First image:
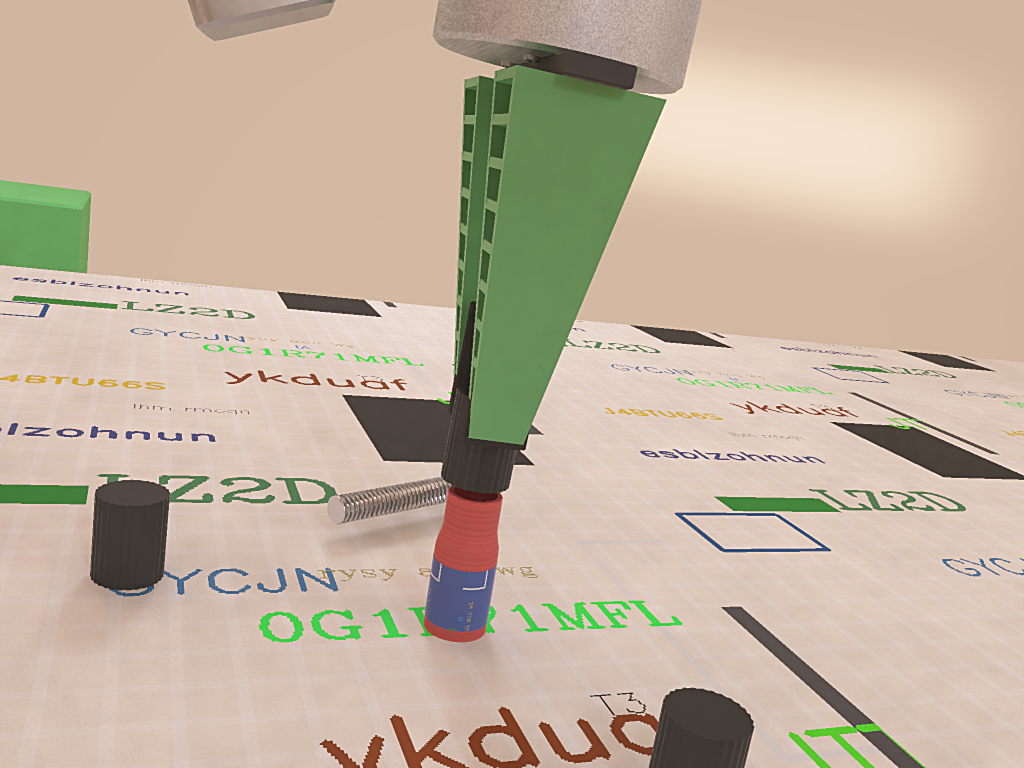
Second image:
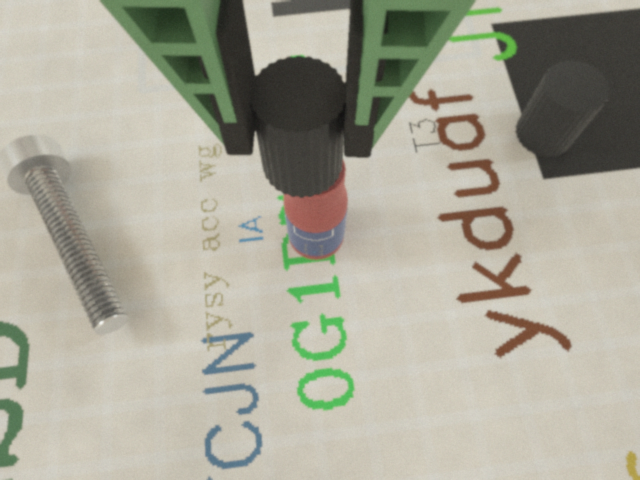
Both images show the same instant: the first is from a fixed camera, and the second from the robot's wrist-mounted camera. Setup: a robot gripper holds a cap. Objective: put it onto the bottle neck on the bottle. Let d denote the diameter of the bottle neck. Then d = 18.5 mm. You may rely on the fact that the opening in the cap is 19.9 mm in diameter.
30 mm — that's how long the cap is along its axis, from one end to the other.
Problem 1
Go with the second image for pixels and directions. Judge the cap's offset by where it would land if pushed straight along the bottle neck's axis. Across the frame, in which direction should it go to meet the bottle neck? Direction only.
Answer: right

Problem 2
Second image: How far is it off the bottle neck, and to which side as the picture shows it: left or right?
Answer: 4 mm to the left

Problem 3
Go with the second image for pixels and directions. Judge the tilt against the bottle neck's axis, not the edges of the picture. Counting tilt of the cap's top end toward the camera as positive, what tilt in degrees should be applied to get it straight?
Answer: 2.2°
